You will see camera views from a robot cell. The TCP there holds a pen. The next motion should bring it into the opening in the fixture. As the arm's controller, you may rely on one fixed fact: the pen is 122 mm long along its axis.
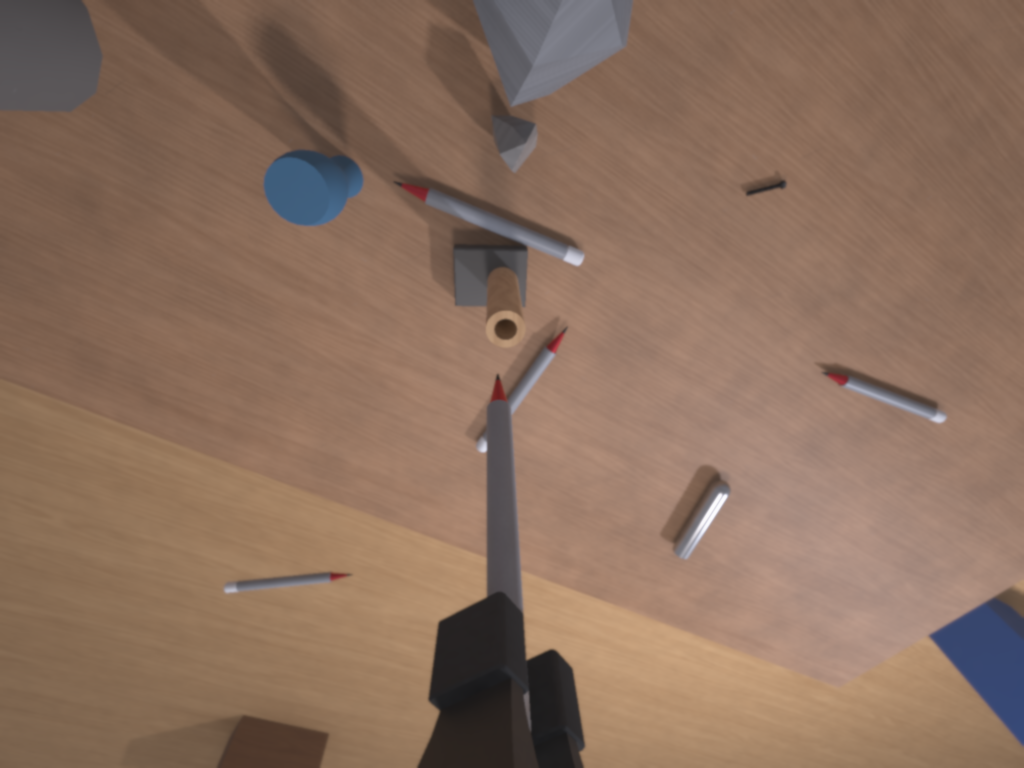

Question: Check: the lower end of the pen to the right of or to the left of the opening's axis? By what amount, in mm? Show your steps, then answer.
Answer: Leading end at (497, 374), opening at (505, 329)
Gap along the axis ≈ 38.9 mm
Pushed straight in, it lands at (497, 336)
Its miss has a component of 9.0 px left
Scale that way ≈ 2.06 px/mm
Offset = 9.0 / 2.06 = 4.4 mm
So: 4.4 mm left
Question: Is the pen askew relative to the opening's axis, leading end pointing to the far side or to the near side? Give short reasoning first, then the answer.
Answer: If it were straight, the pen would be seen about 29° from end-on
It's seen about 40° from end-on
Its tail end leans 40 - 29 = 11° to the far side, so its leading end points to the near side
So: near side
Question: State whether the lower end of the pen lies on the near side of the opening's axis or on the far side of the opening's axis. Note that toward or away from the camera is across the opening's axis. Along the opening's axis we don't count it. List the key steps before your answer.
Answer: Leading end at (497, 374), opening at (505, 329)
Gap along the axis ≈ 38.9 mm
Pushed straight in, it lands at (497, 336)
Its miss has a component of 6.4 px to the far side
Scale that way ≈ 1.9 px/mm
Offset = 6.4 / 1.9 = 3.4 mm
So: far side
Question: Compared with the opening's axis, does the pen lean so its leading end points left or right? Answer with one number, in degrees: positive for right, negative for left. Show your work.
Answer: Leading end at (497, 374)
50 mm back along its center line: (500, 471)
If it were straight, that would be at (499, 450)
The difference has a component of 0.2 px right
At about 3.11 px/mm, that's 0.2 / 3.11 = 0.1 mm
Its tail end leans asin(0.1 / 50) = 0° that way
So: 0
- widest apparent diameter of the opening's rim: 23 px
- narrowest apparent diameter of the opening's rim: 21 px
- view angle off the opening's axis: 23°
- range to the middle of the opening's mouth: 21.8 cm
